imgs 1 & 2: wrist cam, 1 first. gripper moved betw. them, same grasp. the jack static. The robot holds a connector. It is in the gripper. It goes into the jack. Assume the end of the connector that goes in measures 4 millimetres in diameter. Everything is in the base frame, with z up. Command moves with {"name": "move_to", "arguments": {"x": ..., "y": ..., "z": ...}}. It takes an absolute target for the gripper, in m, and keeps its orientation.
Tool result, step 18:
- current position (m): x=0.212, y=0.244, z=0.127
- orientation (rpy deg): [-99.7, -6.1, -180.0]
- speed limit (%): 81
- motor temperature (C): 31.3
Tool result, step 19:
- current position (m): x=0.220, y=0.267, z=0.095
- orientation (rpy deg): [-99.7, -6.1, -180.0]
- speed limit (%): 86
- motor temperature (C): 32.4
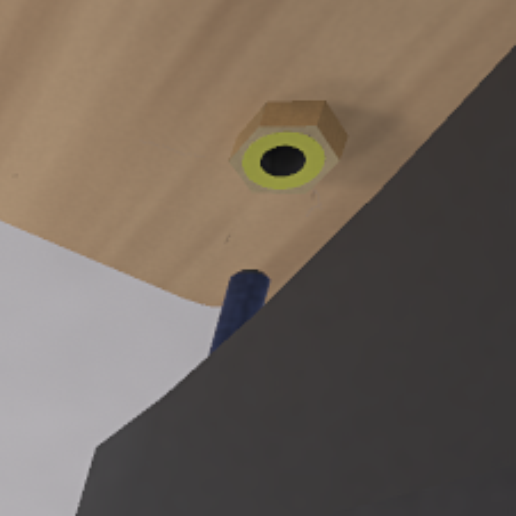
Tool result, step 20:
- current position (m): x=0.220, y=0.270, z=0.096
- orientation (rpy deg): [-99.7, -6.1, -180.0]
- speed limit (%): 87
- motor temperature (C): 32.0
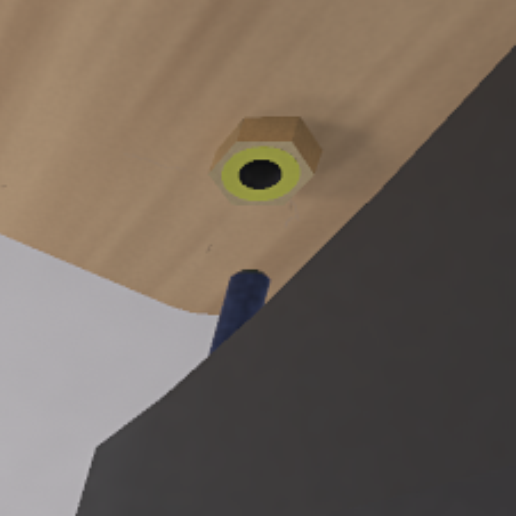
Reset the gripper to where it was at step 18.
{"name": "move_to", "arguments": {"x": 0.212, "y": 0.244, "z": 0.127}}

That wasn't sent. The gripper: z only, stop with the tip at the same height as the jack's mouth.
{"name": "move_to", "arguments": {"x": 0.220, "y": 0.270, "z": 0.084}}

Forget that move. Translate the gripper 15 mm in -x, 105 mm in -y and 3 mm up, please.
{"name": "move_to", "arguments": {"x": 0.205, "y": 0.165, "z": 0.099}}
